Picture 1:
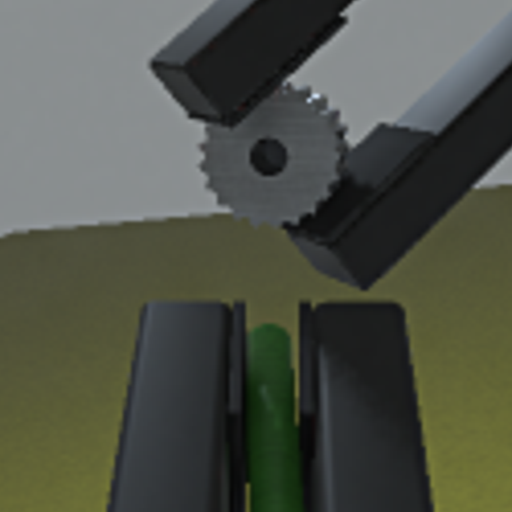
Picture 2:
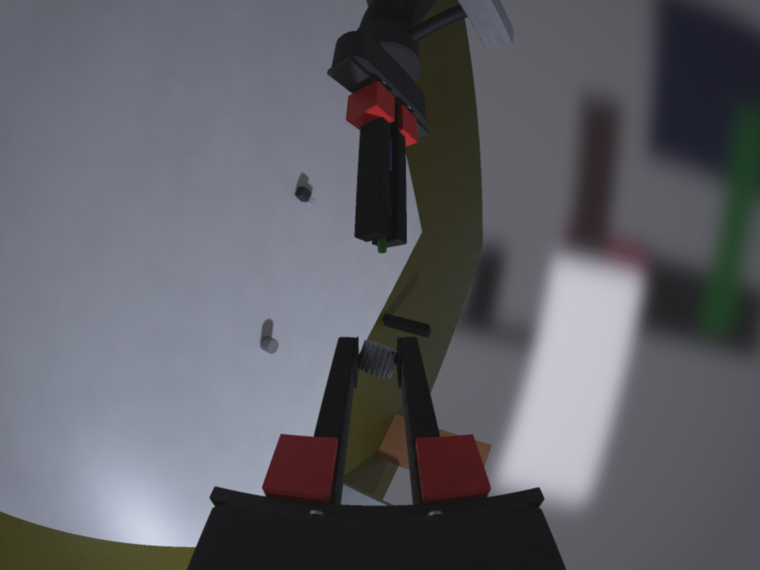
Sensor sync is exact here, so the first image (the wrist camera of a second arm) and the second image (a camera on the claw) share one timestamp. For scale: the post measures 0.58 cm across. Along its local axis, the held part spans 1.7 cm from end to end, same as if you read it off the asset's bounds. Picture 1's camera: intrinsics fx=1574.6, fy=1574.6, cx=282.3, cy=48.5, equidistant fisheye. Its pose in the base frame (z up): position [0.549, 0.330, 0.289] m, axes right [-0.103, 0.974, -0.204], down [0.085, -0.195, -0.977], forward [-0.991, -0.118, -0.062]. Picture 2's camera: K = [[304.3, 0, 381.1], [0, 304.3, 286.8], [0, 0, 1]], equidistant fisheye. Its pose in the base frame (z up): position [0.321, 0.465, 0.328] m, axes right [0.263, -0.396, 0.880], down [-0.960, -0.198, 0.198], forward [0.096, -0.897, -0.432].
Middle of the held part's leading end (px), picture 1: [268, 157]
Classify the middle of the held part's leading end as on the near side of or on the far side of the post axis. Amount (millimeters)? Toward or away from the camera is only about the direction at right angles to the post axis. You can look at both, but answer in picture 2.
Near side, 2 mm
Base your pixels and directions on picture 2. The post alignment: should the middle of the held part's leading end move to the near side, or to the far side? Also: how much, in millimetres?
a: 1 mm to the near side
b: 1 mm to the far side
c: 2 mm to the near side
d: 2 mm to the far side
d
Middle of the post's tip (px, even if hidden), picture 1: [268, 340]
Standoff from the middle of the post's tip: 58 mm
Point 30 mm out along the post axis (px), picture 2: [382, 300]
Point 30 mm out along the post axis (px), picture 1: [263, 238]
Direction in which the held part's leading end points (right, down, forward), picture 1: [-0.14, 0.02, -0.99]
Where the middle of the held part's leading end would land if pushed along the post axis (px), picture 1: [279, 333]
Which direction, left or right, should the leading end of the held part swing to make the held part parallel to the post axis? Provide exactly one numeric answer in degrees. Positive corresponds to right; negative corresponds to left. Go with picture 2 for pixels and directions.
-20
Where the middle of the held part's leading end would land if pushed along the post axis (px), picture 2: [382, 252]
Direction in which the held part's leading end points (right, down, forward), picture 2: [0.34, -0.94, 0.09]
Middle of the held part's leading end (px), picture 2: [382, 346]
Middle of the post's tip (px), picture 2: [382, 252]
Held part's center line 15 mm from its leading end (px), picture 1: [282, 149]
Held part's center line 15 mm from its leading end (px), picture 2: [374, 369]
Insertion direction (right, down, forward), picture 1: [0.03, 0.31, -0.95]
